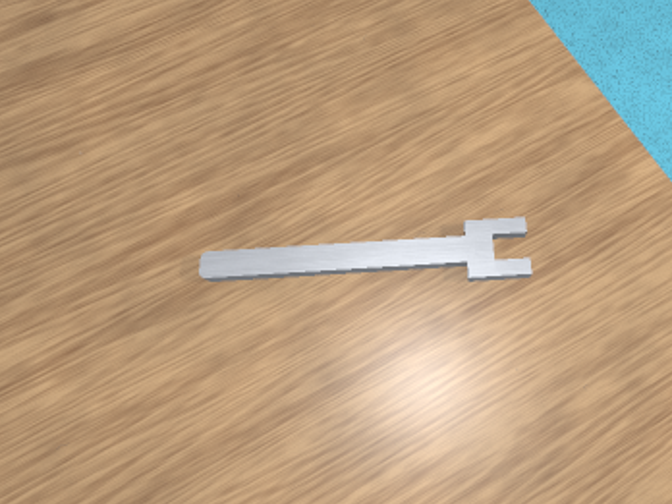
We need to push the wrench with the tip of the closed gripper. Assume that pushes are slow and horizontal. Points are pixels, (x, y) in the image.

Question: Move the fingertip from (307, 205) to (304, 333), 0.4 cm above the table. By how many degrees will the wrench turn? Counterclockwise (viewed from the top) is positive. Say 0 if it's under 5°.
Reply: 33

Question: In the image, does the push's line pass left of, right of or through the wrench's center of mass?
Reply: Left of it

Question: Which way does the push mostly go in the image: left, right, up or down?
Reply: down
